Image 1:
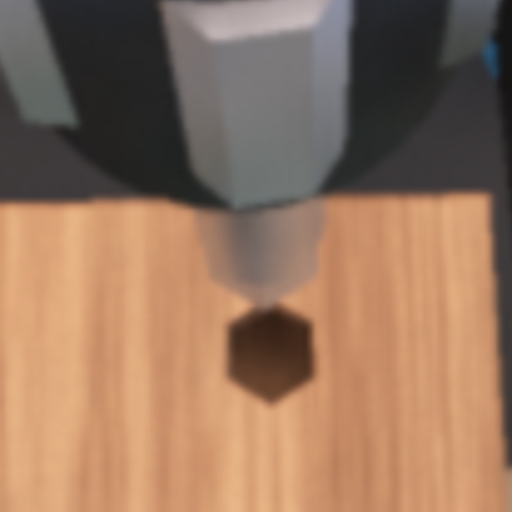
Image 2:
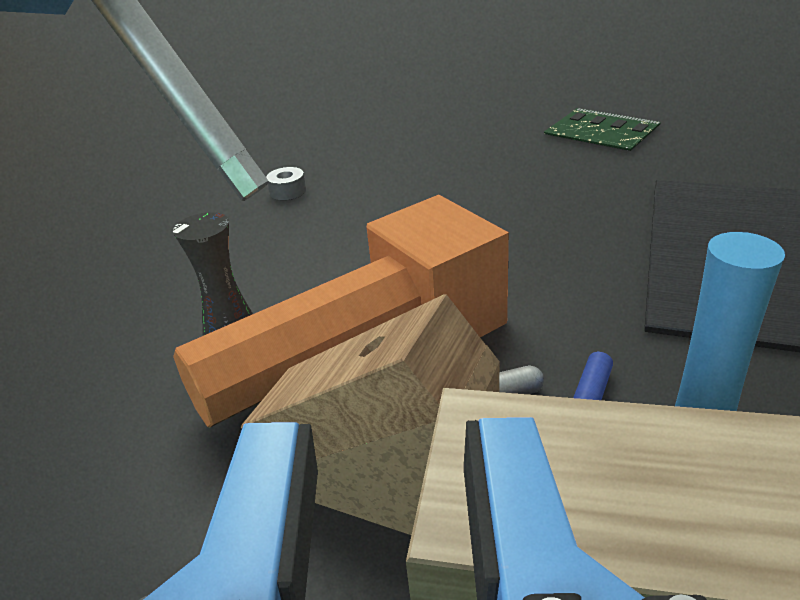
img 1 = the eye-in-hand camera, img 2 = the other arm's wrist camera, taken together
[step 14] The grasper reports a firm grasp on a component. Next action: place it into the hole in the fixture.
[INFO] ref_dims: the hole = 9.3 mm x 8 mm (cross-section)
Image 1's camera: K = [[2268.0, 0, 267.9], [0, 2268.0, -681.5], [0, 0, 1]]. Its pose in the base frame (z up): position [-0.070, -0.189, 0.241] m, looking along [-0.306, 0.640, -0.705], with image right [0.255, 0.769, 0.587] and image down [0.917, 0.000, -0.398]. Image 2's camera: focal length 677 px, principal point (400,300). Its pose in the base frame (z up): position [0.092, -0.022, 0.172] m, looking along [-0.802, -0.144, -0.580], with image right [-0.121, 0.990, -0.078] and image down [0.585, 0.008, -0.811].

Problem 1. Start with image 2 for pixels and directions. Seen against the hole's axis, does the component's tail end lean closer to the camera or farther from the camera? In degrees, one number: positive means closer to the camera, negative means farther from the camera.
-3.4

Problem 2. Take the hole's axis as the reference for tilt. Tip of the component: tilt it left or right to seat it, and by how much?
Right by 3.2°

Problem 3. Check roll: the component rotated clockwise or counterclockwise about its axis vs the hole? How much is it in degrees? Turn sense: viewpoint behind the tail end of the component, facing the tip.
0.0°

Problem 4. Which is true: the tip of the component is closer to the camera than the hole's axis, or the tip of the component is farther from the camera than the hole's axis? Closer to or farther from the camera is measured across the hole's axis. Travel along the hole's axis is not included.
Farther

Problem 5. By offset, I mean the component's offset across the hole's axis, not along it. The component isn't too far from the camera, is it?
Yes, it is.

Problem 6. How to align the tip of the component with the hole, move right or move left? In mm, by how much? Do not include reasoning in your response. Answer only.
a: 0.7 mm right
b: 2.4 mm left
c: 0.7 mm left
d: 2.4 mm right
b

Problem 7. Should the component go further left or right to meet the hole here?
left
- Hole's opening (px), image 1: (270,350)
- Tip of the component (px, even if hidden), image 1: (263,246)
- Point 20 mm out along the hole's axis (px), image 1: (267,331)
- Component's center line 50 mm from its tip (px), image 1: (245,55)
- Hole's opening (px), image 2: (371,346)
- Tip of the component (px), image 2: (256,192)
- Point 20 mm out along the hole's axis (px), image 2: (325,290)
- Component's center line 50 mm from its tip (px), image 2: (130,21)
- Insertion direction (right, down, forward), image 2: [0.61, 0.76, 0.24]
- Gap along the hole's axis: 50.5 mm
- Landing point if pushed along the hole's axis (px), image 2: (377,339)
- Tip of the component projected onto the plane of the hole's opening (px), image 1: (270,312)

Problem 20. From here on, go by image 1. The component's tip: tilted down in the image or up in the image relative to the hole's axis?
Down

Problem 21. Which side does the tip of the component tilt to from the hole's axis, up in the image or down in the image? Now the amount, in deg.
Down, 4.7°

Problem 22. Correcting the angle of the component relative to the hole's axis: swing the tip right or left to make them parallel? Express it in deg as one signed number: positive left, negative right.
0.3
